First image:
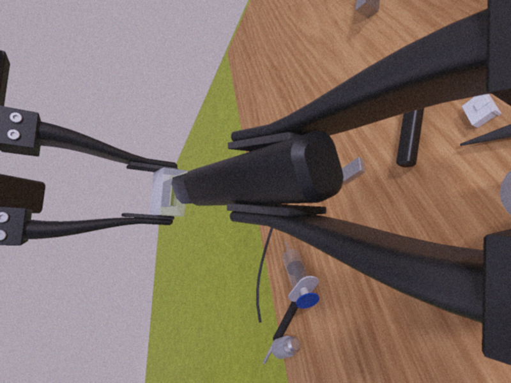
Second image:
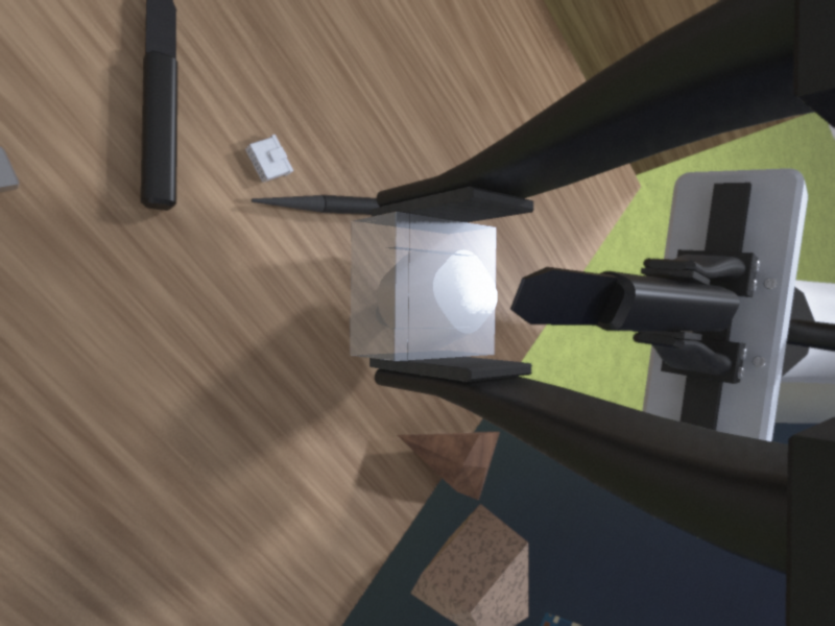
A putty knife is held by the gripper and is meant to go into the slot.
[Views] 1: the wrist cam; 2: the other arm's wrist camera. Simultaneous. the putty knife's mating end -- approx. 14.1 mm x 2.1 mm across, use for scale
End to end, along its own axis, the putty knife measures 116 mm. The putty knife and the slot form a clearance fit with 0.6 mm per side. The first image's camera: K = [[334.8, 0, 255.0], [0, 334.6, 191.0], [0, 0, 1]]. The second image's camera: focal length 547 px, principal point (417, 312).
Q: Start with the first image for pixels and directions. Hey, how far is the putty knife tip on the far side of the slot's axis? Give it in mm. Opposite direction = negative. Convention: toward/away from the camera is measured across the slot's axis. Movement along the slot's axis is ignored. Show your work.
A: The first image: tip at (174, 190), slot at (174, 192)
The second image: tip at (517, 294), slot at (471, 291)
Let g be the gap along the axis, d the offset away from the first image's camera, and s the offset downward in the first image
s ≈ -0.7 mm
In the first image it looks 0.3 mm out along the axis: 0.28 g + 0.96 d + 0.01 s = 0.3
In the second image it looks 10.2 mm out along the axis: 0.69 g - 0.69 d - 0.2 s = 10.2
Solving: g = 11.5 mm, d = -3.0 mm
So: -3.0
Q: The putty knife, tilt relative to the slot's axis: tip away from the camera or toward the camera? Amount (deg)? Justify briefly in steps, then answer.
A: Tip at (174, 190)
50 mm back along its center line: (211, 184)
If it were straight, that would be at (210, 182)
The difference has a component of 0.5 px away from the camera
At about 2.39 px/mm, that's 0.5 / 2.39 = 0.2 mm
Its tail end leans asin(0.2 / 50) = 0° that way
So: 0 degrees
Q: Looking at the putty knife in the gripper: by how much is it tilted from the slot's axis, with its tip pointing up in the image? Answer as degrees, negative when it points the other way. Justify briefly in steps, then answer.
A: Tip at (174, 190)
50 mm back along its center line: (211, 184)
If it were straight, that would be at (210, 182)
The difference has a component of 2.5 px down in the image
At about 2.57 px/mm, that's 2.5 / 2.57 = 1.0 mm
Its tail end leans asin(1.0 / 50) = 1° that way, so its tip points up in the image
So: +1
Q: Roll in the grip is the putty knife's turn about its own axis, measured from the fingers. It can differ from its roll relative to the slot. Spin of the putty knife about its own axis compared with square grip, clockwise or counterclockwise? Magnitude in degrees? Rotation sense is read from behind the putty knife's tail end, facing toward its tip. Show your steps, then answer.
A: Across its tip, its midline runs from (172, 183) to (177, 197)
Square in the fingers, that would run from (174, 183) to (174, 198)
So it's rolled about 20° counterclockwise
So: Counterclockwise, 20 degrees
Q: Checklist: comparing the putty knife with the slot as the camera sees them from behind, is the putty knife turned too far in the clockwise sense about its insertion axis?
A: No
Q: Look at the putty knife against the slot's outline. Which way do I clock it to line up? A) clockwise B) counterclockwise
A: A
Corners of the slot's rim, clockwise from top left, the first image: (172, 178), (178, 178), (176, 206), (170, 205)
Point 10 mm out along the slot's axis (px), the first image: (179, 191)
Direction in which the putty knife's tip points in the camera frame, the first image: [-0.49, 0.05, 0.87]
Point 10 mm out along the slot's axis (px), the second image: (502, 293)
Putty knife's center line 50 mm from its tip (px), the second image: (628, 302)
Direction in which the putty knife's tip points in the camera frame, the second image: [-0.75, -0.02, -0.66]
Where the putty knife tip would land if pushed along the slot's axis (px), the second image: (482, 293)
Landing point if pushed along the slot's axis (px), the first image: (168, 192)
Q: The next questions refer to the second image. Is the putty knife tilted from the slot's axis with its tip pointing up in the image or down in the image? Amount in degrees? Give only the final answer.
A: Up, 1 degree
